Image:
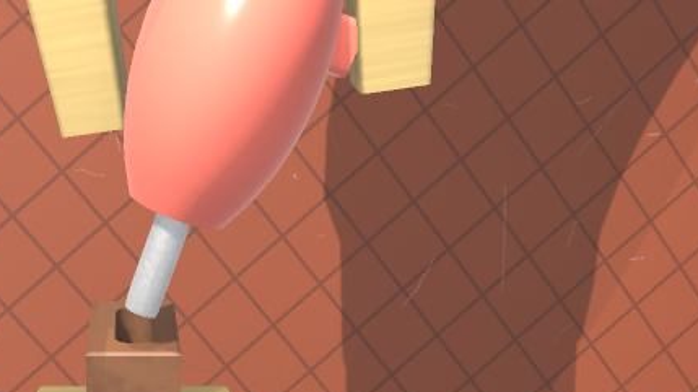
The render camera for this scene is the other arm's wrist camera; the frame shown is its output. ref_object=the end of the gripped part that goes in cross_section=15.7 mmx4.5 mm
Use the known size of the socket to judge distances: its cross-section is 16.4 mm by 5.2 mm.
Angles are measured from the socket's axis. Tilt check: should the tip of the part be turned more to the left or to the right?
right
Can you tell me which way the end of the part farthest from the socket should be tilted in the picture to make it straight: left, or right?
Left
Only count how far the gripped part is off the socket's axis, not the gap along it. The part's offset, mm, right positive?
1.2 mm
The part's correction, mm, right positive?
-1.2 mm
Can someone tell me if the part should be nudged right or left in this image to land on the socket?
It should be nudged left.
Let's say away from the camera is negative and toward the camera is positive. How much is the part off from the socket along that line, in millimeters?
+4.5 mm
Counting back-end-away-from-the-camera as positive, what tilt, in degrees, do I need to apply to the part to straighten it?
-3.6 degrees
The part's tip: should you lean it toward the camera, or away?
away
